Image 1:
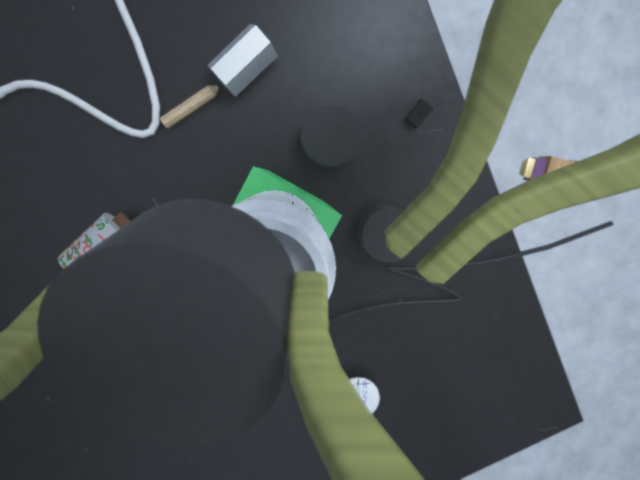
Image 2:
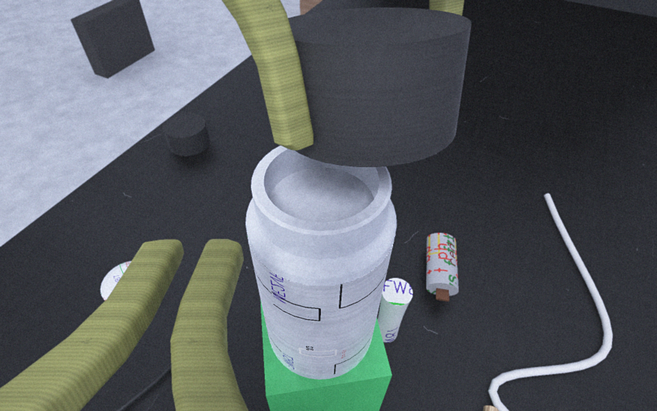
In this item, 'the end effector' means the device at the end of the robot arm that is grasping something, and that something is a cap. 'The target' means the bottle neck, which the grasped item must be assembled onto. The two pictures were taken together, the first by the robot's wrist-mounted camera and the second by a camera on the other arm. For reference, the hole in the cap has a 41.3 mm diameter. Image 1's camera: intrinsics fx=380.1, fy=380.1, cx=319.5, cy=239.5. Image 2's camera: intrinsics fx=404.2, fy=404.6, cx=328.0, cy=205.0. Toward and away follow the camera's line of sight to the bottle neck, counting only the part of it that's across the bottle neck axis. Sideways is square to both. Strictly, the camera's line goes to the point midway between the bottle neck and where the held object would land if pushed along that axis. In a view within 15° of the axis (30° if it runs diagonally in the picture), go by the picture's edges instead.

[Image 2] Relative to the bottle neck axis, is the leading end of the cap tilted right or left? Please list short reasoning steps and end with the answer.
Leading end at (367,127)
20 mm back along its center line: (368,48)
If it were straight, that would be at (374,56)
The difference has a component of 6.3 px left
At about 4.27 px/mm, that's 6.3 / 4.27 = 1.5 mm
Its back end leans asin(1.5 / 20) = 4° that way, so its leading end points right
So: right

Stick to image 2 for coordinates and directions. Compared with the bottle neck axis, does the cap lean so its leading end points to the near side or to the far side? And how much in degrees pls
near side, 14 degrees

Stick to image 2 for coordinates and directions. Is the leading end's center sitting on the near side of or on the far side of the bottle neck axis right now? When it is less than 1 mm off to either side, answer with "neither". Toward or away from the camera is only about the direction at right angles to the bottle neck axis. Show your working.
Image 2: leading end at (367,127), bottle neck at (321,178)
Image 1: leading end at (205,287), bottle neck at (261,284)
Let g be the gap along the axis, d the offset away from image 2's camera, and s the offset to the right in image 2
s ≈ 11.6 mm
In image 2 it looks 13.7 mm out along the axis: 0.72 g + 0.69 d - 0.05 s = 13.7
In image 1 it looks 4.1 mm out along the axis: 0.29 g + 0.86 d - 0.42 s = 4.1
Solving: g = 14.5 mm, d = 5.5 mm
So: far side
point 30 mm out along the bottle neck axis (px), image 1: (250,324)
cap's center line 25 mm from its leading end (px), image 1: (164,354)
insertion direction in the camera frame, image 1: [-0.08, -0.16, 0.98]
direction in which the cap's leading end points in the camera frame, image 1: [0.03, -0.38, 0.92]
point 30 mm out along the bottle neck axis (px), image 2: (322,83)
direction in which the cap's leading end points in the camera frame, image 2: [0.04, 0.83, 0.55]
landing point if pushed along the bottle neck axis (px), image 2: (362,167)
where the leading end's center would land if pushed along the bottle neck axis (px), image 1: (216,272)
